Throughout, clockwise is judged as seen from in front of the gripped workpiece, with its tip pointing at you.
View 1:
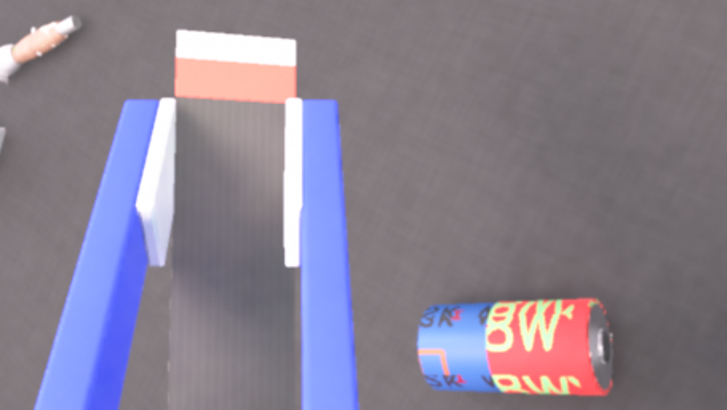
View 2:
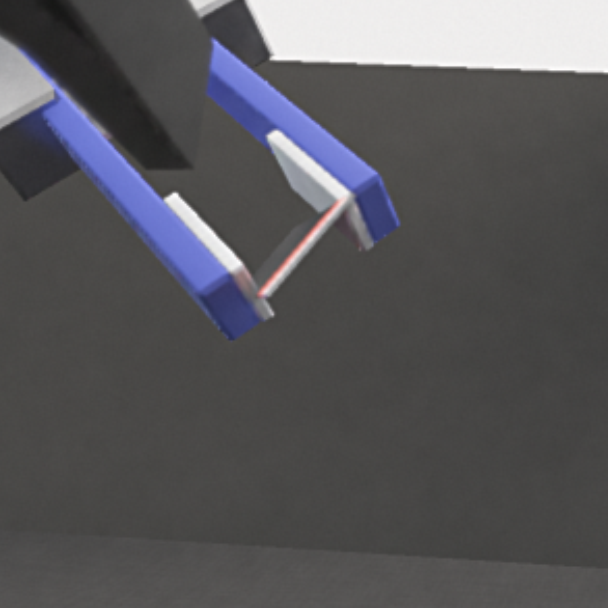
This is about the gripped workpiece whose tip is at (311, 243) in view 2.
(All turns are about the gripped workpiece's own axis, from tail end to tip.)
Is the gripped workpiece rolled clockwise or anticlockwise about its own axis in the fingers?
anticlockwise
